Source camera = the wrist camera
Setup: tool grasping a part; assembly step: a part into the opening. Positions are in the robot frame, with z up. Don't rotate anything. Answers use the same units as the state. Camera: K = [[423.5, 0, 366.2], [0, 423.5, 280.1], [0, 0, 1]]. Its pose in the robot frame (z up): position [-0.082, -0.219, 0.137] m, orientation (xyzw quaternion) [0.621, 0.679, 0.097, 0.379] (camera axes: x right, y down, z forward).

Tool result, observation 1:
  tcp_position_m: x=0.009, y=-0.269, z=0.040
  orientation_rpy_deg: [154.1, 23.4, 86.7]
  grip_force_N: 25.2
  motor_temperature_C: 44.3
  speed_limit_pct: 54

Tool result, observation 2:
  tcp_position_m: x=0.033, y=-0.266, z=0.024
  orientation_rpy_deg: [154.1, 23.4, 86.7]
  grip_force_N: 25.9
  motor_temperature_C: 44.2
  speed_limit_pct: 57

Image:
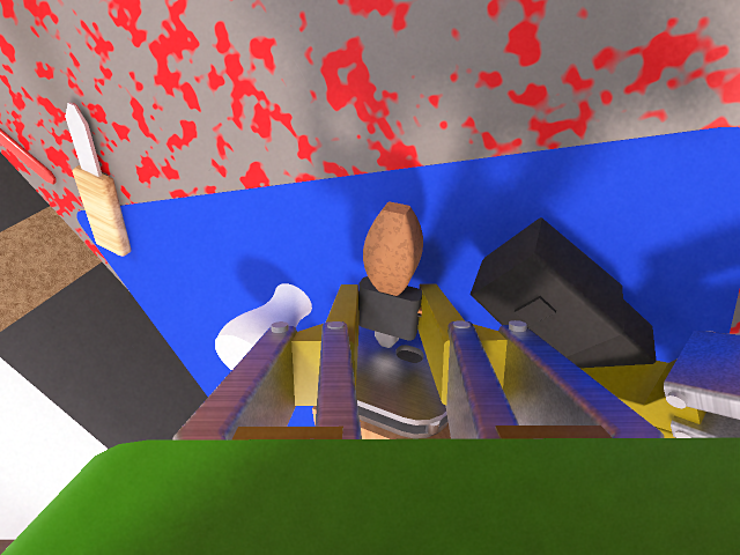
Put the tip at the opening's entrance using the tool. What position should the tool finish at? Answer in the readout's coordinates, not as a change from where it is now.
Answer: x=0.037, y=-0.256, z=0.023
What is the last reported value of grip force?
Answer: 25.9 N
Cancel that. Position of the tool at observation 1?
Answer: x=0.009, y=-0.269, z=0.040
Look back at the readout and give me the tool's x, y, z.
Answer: x=0.033, y=-0.266, z=0.024
